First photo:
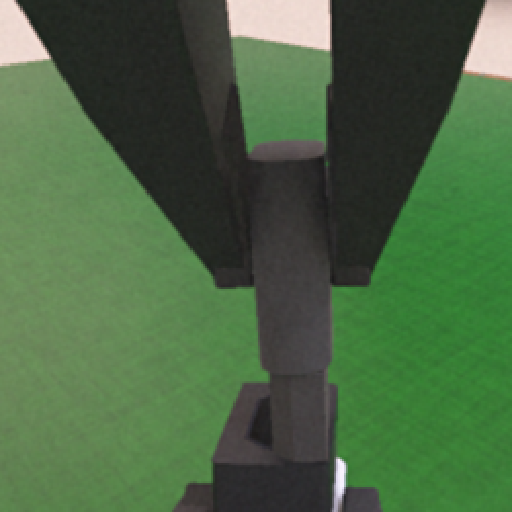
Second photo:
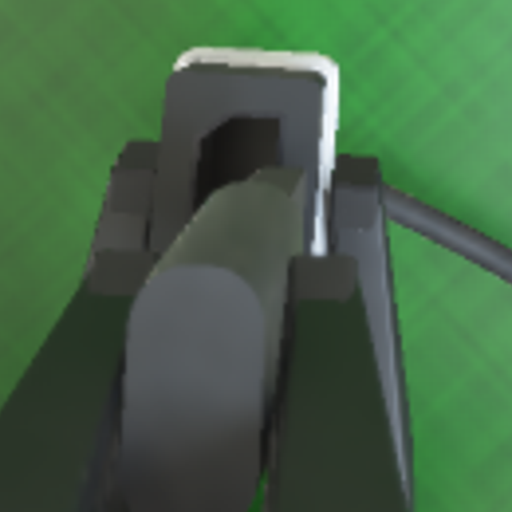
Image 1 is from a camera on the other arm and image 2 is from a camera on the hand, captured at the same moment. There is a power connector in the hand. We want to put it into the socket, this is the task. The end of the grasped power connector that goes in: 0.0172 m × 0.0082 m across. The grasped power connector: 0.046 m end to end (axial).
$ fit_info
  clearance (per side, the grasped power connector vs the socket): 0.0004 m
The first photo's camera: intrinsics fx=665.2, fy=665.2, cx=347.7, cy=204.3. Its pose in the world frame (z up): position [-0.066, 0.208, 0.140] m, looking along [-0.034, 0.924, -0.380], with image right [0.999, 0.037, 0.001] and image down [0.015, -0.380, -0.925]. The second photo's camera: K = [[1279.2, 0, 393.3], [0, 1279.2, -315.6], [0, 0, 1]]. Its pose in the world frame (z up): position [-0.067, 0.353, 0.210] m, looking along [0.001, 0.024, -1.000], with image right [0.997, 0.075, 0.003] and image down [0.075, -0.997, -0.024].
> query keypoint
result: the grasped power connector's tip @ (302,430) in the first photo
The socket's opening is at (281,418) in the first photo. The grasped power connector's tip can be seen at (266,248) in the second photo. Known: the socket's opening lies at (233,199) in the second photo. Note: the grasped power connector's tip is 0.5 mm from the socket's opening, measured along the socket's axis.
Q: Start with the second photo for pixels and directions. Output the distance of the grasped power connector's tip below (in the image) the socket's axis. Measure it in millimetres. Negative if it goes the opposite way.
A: 5.0
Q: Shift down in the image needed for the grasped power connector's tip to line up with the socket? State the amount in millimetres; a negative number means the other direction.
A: -5.0
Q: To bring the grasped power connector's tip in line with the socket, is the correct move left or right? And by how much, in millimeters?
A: left, 3.8 mm
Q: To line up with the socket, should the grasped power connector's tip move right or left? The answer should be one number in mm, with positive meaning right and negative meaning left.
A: -3.8
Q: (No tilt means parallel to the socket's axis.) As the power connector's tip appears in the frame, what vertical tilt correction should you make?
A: Tip tilted down
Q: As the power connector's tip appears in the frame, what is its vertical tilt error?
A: Tip tilted up
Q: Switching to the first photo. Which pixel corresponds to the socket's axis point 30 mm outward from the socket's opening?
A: (279,246)
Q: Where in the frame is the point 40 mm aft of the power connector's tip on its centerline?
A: (289,189)
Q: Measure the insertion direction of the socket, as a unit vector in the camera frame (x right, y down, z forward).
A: [-0.01, 0.98, 0.19]
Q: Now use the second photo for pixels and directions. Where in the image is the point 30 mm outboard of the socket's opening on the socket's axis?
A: (199,257)
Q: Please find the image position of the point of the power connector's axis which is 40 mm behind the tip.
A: (205,372)
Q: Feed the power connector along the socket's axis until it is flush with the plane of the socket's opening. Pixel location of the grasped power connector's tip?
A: (266,247)
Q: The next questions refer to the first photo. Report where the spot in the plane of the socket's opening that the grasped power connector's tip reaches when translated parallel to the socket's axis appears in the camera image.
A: (302,433)
